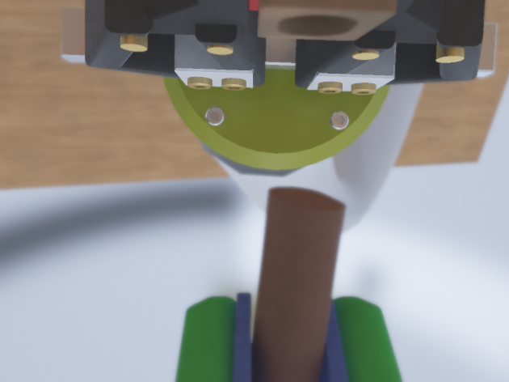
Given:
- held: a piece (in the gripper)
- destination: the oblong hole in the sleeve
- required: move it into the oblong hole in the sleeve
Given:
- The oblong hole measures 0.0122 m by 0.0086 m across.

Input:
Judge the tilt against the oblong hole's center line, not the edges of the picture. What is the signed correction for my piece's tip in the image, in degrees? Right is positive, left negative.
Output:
-4.0°
